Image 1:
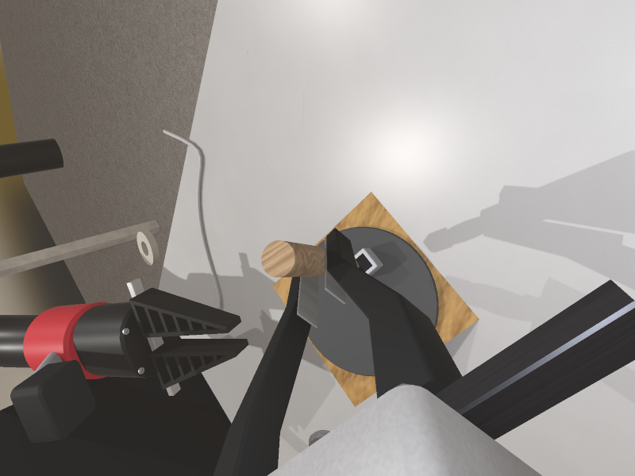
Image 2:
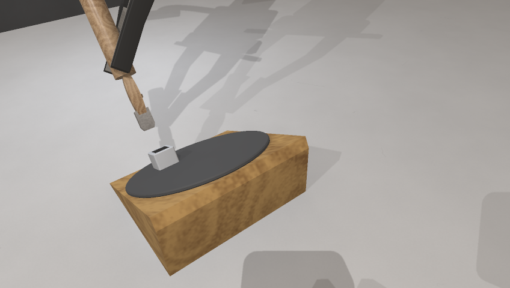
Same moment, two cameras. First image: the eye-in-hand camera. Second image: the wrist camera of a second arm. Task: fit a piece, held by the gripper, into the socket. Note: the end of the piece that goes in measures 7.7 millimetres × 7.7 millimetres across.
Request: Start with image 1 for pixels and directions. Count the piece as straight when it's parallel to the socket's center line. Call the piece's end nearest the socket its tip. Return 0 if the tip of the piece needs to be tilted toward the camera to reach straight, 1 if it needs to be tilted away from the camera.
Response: 0
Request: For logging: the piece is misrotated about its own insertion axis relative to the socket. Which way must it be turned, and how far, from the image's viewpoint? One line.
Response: counterclockwise 9.3 degrees
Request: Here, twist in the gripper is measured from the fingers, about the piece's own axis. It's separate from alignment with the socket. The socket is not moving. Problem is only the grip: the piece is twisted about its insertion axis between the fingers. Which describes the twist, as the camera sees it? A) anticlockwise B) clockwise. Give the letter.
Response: B
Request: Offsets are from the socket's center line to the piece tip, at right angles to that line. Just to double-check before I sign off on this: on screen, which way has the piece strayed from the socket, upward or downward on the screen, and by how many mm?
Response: Upward, 1.2 mm
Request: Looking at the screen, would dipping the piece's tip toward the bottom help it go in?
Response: No
